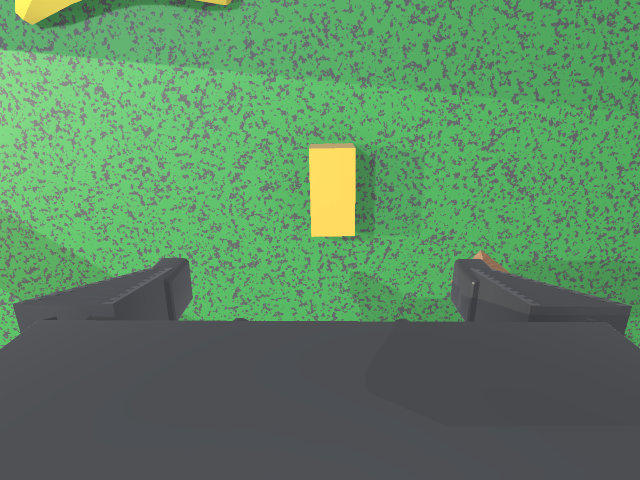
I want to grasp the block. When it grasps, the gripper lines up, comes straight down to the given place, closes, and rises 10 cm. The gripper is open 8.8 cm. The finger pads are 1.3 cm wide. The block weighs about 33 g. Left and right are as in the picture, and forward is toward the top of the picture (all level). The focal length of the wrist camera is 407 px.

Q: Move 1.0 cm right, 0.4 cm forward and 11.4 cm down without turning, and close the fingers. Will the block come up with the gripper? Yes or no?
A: Yes
